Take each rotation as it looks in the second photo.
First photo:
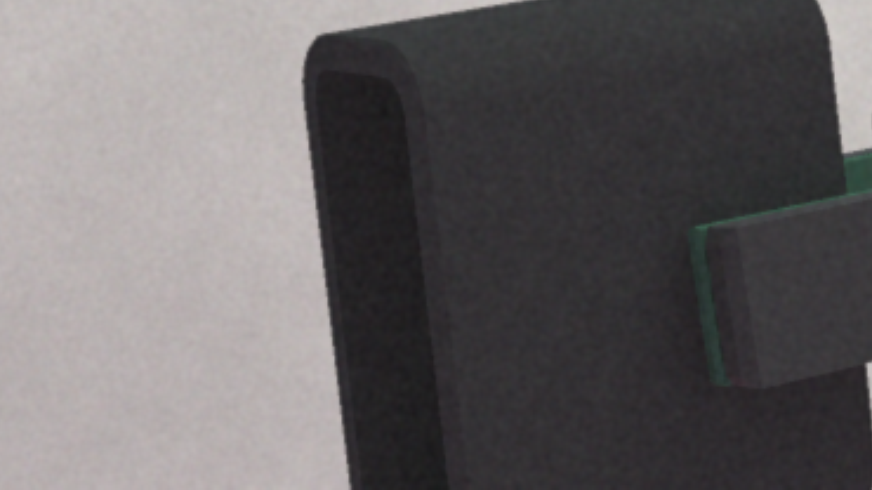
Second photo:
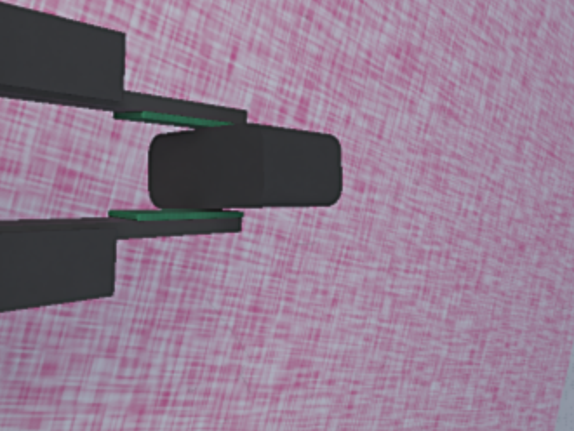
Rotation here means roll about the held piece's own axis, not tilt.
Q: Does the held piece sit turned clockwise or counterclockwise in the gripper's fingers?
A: counterclockwise
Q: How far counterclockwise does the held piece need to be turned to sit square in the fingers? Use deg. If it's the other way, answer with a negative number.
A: -4.7
